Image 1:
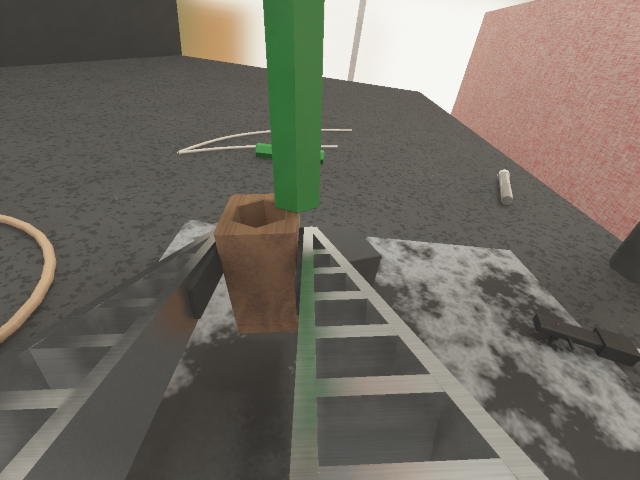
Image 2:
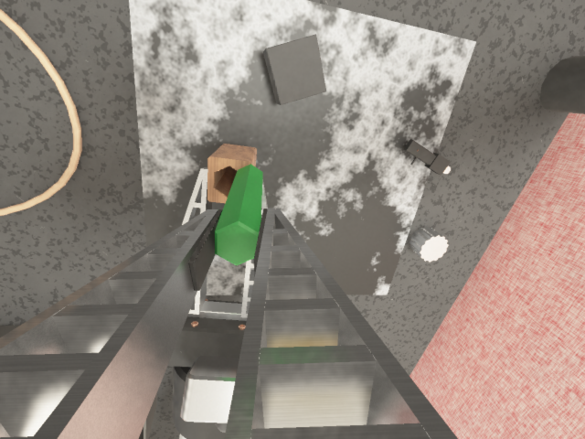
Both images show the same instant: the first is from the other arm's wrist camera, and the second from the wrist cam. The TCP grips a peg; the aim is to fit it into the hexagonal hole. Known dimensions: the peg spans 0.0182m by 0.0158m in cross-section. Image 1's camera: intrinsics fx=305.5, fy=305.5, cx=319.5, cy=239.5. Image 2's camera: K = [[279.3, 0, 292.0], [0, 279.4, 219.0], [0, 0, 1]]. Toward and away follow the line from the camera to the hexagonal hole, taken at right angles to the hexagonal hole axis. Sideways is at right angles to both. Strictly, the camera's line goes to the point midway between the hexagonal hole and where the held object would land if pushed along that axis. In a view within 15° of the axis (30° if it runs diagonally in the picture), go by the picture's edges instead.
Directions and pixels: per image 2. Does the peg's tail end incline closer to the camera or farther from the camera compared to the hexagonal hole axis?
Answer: Closer

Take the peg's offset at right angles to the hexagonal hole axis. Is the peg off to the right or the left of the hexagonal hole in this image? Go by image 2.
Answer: The right

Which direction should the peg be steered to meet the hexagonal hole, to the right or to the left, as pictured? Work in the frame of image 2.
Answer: It should be steered to the left.

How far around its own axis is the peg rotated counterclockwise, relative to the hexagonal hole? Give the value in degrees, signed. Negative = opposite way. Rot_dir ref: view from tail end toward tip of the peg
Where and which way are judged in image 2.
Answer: 1

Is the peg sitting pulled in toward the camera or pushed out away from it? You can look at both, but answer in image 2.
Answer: Pulled in toward the camera, 9 mm.

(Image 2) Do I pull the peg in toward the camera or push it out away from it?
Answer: Push it out away from the camera, 9 mm.

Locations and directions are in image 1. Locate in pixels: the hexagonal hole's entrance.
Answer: (260, 211)

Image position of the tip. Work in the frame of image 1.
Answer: (297, 203)

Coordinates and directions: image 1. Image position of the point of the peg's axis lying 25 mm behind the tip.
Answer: (296, 134)

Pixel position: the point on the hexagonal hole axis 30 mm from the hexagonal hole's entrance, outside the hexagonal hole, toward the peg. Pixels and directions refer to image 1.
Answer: (248, 125)

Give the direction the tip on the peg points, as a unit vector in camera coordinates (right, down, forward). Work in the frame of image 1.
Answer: [-0.03, 0.84, 0.55]

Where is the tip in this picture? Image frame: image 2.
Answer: (250, 177)

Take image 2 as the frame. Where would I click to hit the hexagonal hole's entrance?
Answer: (228, 182)

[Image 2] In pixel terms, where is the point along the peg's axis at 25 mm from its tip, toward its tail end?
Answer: (247, 189)

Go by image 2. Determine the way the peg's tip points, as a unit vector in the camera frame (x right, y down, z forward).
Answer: [-0.09, -0.41, 0.91]

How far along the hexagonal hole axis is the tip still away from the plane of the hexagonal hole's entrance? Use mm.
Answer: 0 mm

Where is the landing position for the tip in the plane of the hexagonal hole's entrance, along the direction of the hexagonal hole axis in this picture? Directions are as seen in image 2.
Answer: (250, 177)

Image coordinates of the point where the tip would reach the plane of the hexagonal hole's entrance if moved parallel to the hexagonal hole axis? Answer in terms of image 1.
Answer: (297, 204)

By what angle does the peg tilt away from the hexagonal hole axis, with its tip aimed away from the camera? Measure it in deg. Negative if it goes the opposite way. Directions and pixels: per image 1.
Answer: -1

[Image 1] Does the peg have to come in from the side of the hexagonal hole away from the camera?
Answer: Yes

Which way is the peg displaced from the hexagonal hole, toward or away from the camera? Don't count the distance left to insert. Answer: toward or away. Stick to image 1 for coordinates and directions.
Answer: away
